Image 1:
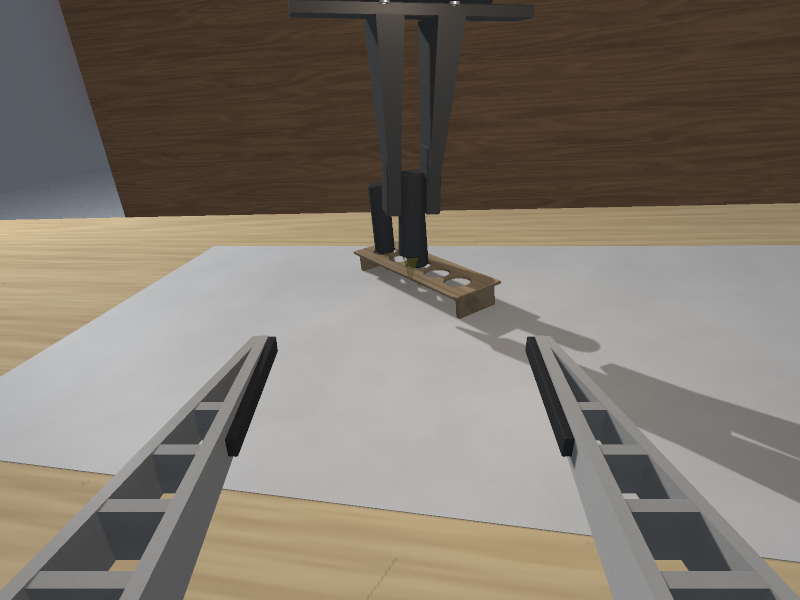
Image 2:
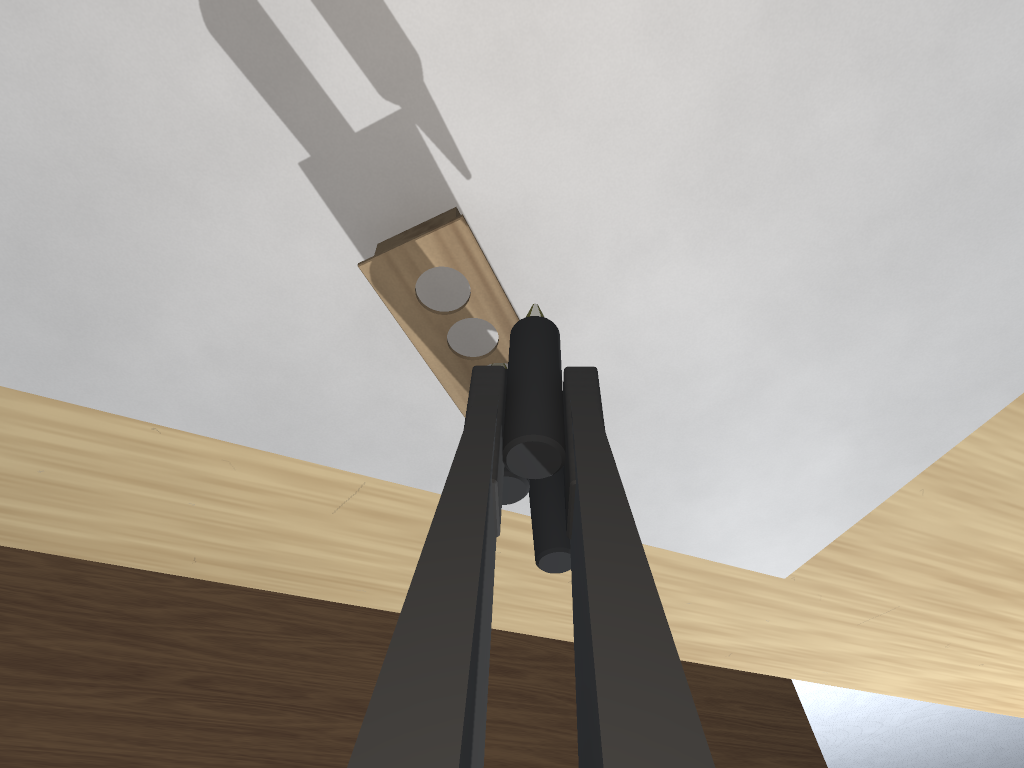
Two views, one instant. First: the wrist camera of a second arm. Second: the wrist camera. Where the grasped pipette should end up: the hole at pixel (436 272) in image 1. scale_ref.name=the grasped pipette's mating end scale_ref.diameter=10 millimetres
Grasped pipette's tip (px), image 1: (410, 278)
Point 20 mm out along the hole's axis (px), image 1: (434, 242)
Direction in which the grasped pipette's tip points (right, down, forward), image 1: [0.00, 0.92, 0.40]
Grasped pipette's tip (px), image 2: (535, 306)
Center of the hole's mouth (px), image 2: (472, 339)
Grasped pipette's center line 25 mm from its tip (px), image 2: (534, 354)
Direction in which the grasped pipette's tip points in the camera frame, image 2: [0.04, -0.63, 0.77]
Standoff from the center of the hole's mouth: 5 mm
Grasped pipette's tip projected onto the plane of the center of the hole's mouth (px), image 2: (534, 298)
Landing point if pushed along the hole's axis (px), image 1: (411, 285)

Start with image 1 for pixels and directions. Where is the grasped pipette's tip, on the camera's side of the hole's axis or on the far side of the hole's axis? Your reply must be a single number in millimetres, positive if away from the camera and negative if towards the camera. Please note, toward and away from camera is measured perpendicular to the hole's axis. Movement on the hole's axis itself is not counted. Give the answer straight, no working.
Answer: -19

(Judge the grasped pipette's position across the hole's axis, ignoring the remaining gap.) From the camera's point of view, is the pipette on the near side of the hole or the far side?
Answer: The near side.

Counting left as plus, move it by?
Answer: -17 mm

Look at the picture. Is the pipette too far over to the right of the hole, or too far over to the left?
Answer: left

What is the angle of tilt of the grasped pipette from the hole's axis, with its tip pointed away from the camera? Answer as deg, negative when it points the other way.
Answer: -1

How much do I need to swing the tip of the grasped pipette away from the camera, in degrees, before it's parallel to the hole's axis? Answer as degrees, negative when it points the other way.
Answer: 1

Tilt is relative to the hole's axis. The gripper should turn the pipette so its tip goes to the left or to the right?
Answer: So the tip goes to the right.

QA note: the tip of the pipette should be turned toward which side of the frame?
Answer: Right
